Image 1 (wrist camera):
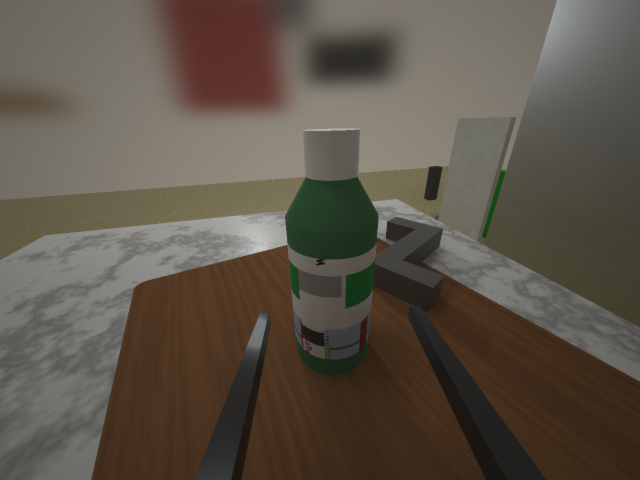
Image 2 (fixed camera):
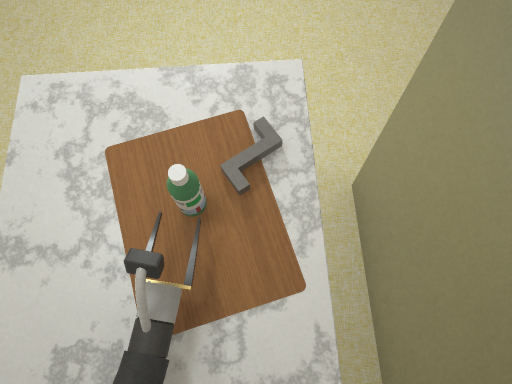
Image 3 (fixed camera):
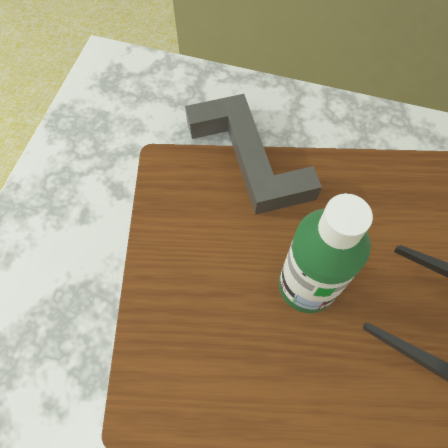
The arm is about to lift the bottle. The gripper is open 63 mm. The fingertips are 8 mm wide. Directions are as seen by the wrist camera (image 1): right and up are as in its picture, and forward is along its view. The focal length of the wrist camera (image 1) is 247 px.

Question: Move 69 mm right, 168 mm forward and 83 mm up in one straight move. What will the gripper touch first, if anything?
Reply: The bottle

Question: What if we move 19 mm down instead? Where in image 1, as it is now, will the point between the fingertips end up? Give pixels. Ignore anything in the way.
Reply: (340, 354)

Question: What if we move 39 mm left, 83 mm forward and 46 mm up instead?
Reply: (282, 223)
